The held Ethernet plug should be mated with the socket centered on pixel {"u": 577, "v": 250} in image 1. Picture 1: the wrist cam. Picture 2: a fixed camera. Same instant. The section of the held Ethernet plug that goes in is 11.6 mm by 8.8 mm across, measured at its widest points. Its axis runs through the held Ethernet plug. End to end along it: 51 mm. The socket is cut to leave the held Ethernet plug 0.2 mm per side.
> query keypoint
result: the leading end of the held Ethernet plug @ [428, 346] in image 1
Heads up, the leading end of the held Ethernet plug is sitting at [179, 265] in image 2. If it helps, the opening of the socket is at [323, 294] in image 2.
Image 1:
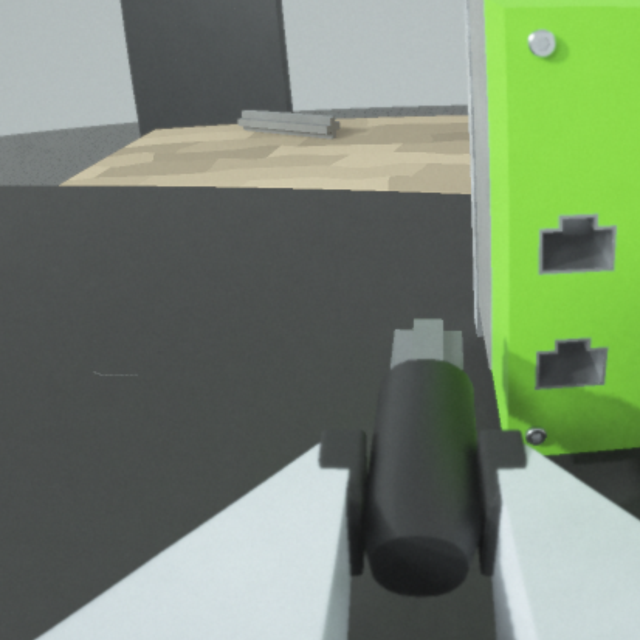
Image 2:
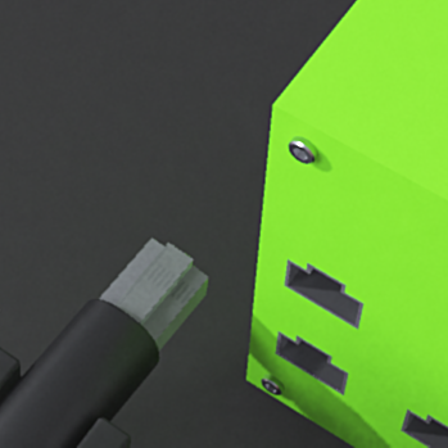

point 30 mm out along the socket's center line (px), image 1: [623, 341]
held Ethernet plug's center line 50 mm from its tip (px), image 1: [419, 563]
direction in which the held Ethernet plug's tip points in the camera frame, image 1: [0.06, -0.42, 0.90]
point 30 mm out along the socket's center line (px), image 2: [212, 446]
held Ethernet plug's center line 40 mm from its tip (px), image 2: [26, 446]
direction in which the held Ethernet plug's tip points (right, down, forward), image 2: [0.61, -0.66, 0.43]
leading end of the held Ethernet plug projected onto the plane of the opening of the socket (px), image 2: [181, 263]
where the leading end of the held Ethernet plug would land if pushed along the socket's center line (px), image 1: [428, 344]
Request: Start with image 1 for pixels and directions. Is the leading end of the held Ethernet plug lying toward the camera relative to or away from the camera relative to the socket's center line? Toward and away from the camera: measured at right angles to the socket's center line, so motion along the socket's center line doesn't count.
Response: away
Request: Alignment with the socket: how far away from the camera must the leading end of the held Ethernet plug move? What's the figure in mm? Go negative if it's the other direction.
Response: -11.0
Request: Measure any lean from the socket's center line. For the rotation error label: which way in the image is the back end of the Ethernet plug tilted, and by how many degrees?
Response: Left, 2.0°
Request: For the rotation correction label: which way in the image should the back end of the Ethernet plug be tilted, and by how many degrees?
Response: Right, 2.0°
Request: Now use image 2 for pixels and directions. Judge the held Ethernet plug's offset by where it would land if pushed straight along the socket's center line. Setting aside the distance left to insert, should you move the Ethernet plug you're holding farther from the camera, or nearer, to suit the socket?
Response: Nearer
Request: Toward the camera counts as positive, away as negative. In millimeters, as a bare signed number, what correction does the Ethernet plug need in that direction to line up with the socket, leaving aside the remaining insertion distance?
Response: 22.9
